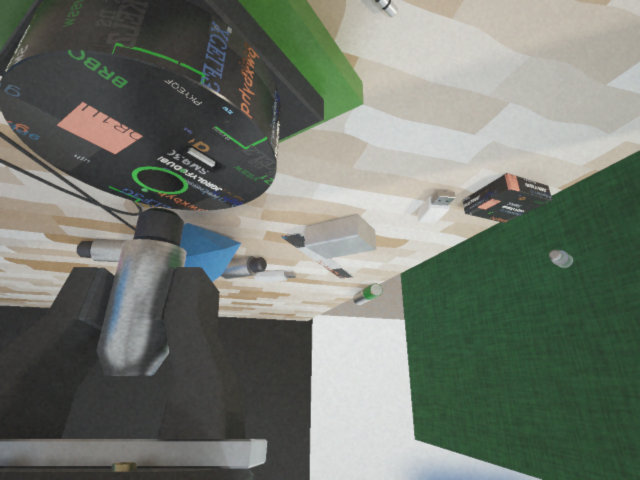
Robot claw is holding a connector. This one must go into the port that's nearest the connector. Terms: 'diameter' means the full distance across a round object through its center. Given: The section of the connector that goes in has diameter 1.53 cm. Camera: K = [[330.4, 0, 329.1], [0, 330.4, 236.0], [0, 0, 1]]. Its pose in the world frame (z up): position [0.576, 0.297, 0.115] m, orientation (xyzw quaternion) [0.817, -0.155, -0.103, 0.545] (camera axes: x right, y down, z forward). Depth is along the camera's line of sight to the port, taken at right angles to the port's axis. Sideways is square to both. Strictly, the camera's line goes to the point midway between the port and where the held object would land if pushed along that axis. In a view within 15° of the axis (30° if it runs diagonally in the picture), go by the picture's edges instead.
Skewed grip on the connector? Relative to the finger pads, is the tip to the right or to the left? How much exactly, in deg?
0°
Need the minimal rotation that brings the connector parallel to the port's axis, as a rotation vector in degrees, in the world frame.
[-1, 1, 0]
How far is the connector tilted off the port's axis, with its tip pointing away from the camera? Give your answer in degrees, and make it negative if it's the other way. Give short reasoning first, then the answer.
If it were straight, the connector would be seen about 67° from end-on
It's seen about 68° from end-on
Its rear end leans 68 - 67 = 1° further from the camera, so its tip points nearer to the camera
Answer: -1
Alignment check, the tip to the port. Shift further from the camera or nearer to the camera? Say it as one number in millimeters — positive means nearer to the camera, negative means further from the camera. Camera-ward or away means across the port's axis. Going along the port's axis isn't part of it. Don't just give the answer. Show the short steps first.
Tip at [163, 213], port at [160, 181]
Gap along the axis ≈ 10.1 mm
Pushed straight in, it lands at [168, 190]
Its miss has a component of 7.3 px further from the camera
Scale that way ≈ 1.23 px/mm
Offset = 7.3 / 1.23 = 5.9 mm
Answer: 5.9
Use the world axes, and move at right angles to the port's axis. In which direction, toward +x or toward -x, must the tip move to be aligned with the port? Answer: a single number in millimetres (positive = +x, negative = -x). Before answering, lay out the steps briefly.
Move to the right ≈ -3.0 mm, along [0.62, -0.78, 0.00]
Move further from the camera ≈ -5.9 mm, along [-0.78, -0.62, 0.00]
x: -3.0 × 0.62 + -5.9 × -0.78 = 2.7 mm
Answer: 2.7
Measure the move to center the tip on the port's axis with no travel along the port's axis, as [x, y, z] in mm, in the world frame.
[2.8, 6.1, 0.0]
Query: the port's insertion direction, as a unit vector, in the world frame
[0.00, 0.00, -1.00]
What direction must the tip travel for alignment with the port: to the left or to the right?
left
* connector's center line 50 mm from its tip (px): [133, 355]
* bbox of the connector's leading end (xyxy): [147, 207, 178, 219]
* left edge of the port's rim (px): [136, 175]
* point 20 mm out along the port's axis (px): [149, 231]
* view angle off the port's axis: 62°
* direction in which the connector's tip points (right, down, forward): [0.01, -0.93, 0.36]
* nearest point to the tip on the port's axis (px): [155, 205]
